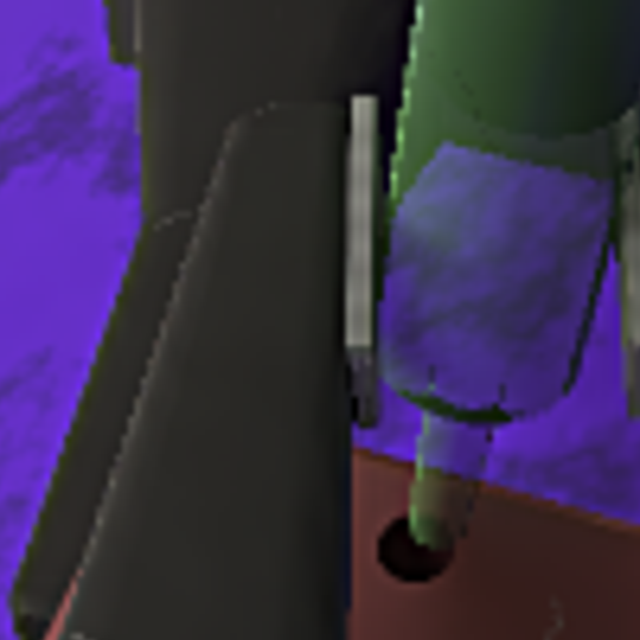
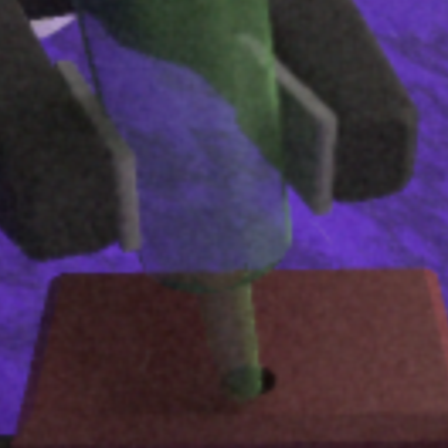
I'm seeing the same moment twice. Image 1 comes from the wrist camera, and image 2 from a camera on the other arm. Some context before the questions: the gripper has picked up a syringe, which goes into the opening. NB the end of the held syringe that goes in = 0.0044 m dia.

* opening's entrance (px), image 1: (415, 548)
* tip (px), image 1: (437, 524)
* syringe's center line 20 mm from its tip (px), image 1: (485, 294)
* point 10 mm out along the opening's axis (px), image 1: (406, 459)
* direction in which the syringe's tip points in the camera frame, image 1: [-0.13, 0.70, 0.70]
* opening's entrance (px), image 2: (250, 380)
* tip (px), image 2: (241, 387)
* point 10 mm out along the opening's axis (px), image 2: (249, 281)
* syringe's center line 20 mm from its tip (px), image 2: (206, 198)
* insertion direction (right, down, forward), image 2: [0.02, 0.74, 0.68]
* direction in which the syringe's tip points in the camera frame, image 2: [0.14, 0.60, 0.79]
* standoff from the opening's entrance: 0.5 mm
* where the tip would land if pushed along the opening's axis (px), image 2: (241, 391)
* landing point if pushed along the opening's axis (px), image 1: (438, 529)

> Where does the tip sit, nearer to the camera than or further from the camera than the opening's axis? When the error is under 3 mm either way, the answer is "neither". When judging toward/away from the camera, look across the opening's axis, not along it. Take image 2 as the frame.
neither

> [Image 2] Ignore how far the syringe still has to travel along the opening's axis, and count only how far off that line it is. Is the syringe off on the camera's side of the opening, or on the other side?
the camera's side

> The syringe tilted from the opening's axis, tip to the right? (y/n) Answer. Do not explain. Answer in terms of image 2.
yes

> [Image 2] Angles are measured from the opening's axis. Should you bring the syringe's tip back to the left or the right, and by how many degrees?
The left, 7°

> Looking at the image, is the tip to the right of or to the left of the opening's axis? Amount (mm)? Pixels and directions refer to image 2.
0.8 mm left

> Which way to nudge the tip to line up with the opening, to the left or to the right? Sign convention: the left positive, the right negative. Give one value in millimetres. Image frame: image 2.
-0.8

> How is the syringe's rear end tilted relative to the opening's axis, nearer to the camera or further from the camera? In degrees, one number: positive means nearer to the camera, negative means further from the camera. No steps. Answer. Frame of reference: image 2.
+10

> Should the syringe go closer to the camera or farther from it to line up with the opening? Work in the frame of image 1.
Closer

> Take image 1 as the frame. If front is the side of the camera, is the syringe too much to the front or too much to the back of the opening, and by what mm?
Too much to the back, 1.1 mm.
